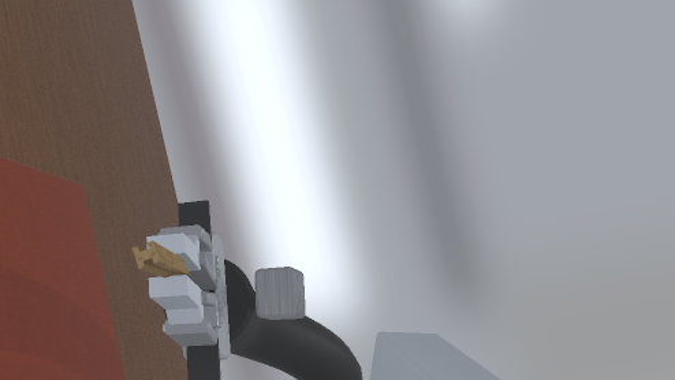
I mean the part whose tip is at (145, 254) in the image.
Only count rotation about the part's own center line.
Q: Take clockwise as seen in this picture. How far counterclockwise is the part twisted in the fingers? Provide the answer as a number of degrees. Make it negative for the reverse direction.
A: 15
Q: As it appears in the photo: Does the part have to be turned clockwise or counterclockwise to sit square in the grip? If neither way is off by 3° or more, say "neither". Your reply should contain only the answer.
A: clockwise
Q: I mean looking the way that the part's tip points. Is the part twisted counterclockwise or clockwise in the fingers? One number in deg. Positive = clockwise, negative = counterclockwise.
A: 15
